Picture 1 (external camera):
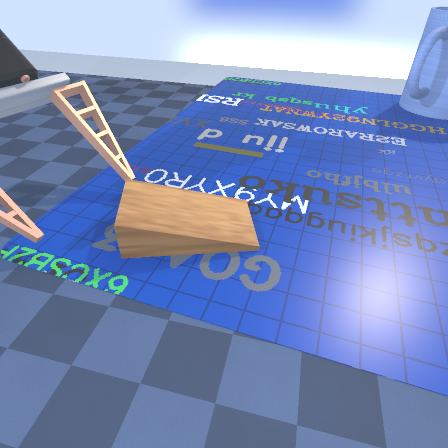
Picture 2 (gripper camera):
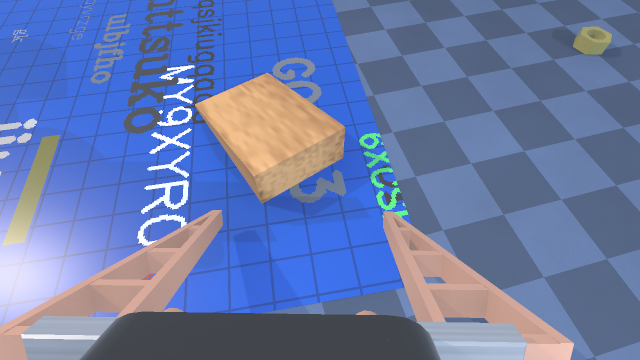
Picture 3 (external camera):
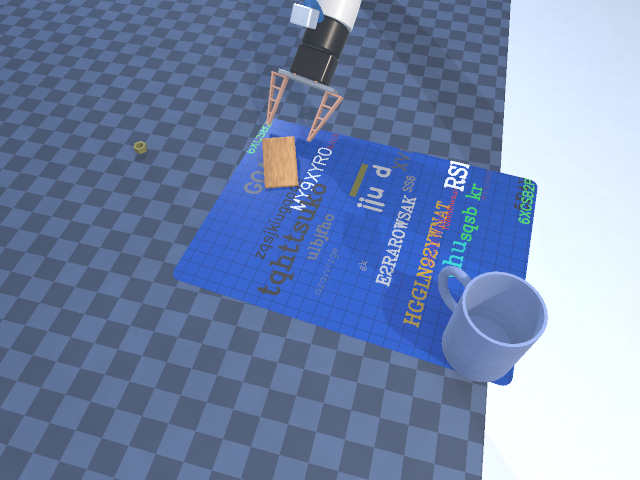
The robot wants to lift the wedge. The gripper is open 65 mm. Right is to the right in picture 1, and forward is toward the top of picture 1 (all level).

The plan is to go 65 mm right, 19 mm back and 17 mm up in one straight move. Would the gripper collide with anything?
No.
